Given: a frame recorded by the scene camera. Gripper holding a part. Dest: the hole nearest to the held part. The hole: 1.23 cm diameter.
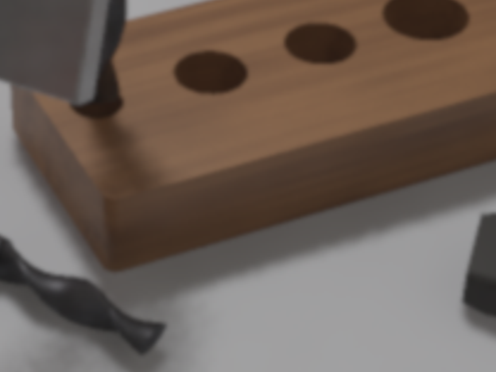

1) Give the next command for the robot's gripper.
Tilt the part's back end 3.7° left and 5.2° closer to the camera, pivoting on its bottom. Then guide it straight in.
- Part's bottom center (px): (100, 98)
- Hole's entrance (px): (96, 102)
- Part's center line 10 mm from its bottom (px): (102, 59)
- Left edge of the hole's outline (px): (69, 102)
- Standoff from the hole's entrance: 1.5 mm
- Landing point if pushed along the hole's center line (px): (100, 103)
